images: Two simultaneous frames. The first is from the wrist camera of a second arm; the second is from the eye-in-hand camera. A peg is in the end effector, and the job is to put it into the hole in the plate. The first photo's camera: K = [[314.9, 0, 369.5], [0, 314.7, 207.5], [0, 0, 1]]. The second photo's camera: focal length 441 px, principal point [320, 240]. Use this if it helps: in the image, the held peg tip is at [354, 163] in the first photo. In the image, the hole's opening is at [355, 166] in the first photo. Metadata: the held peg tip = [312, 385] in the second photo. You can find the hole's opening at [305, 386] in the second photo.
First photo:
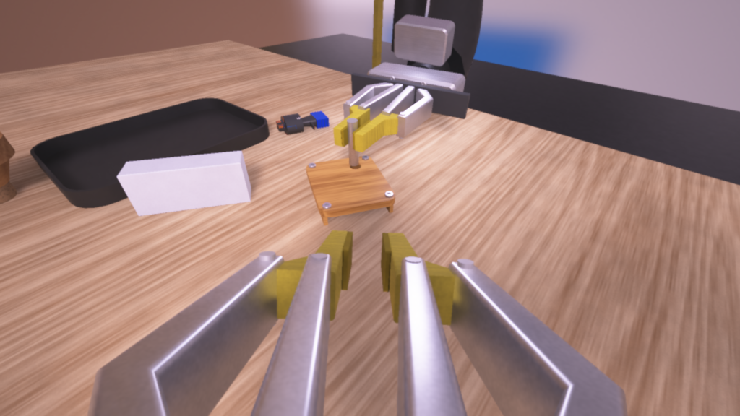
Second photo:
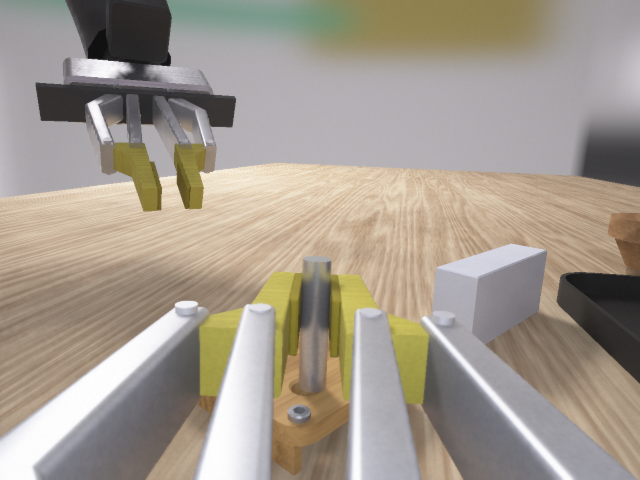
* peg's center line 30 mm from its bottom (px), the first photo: [352, 130]
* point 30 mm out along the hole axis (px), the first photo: [355, 132]
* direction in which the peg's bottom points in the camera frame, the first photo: [0.00, 0.76, 0.65]
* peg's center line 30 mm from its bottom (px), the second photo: [316, 288]
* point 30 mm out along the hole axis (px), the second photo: [308, 292]
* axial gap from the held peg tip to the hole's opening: 1.2 mm
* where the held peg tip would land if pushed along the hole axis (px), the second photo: [312, 389]
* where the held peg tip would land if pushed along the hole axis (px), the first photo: [354, 164]
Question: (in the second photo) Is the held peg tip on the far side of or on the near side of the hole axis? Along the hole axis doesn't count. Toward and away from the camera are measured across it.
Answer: near side
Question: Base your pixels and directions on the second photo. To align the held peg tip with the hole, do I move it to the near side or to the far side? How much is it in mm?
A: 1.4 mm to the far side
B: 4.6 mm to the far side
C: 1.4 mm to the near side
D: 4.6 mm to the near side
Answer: A
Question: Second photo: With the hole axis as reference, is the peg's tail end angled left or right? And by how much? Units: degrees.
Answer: right, 0.5 deg
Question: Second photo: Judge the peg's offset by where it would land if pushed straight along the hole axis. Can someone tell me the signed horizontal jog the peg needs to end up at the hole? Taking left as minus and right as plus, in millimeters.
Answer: -2.0 mm
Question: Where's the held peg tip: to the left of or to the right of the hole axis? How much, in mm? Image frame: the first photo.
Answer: left, 1.0 mm
